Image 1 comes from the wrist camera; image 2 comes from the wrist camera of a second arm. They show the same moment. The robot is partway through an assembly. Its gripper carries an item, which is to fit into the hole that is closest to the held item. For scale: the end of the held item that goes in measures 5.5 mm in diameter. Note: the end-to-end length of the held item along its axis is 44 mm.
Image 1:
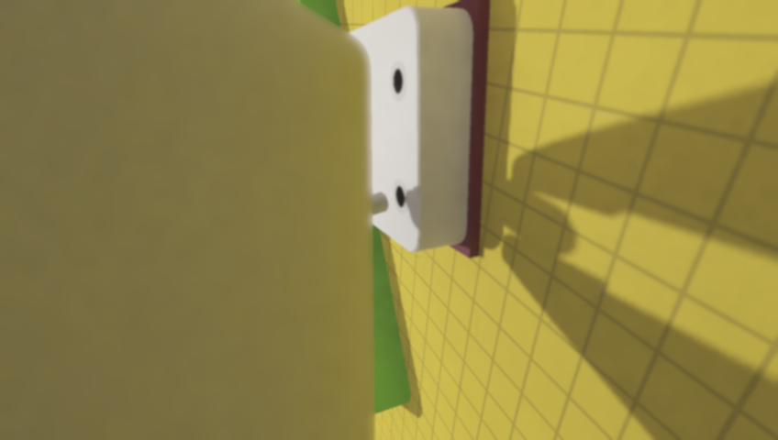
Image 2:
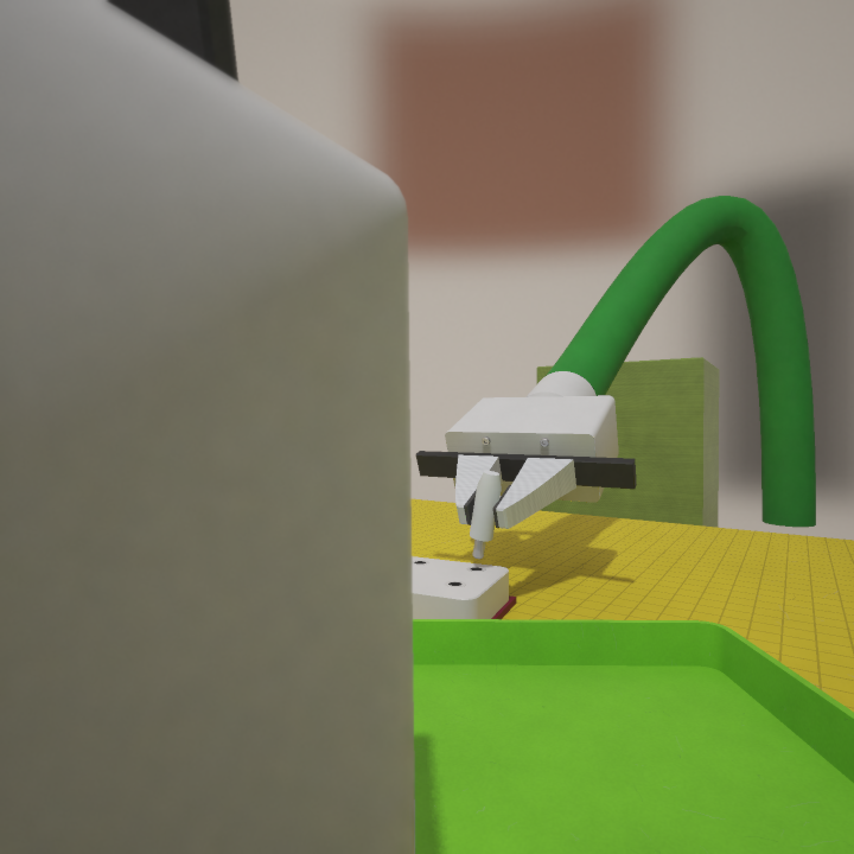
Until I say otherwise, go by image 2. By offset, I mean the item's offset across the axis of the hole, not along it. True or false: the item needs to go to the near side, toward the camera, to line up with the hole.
True
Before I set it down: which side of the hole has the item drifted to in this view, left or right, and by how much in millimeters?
Right, 0.7 millimeters
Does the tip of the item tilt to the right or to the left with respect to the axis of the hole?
Left
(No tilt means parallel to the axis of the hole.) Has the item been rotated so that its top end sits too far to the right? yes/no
yes
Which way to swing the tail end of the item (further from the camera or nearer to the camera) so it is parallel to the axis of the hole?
Further
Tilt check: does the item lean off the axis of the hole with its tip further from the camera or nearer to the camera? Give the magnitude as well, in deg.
Further, 10°
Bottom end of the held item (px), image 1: [386, 200]
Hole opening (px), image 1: [400, 196]
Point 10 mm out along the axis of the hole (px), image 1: [366, 201]
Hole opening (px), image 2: [476, 569]
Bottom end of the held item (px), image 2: [477, 557]
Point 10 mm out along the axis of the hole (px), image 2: [476, 549]
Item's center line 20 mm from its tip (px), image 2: [483, 519]
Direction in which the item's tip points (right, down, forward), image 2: [-0.14, 0.97, 0.18]
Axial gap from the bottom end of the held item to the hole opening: 0.0054 m
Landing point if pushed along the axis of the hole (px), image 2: [477, 568]
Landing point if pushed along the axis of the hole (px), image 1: [404, 198]
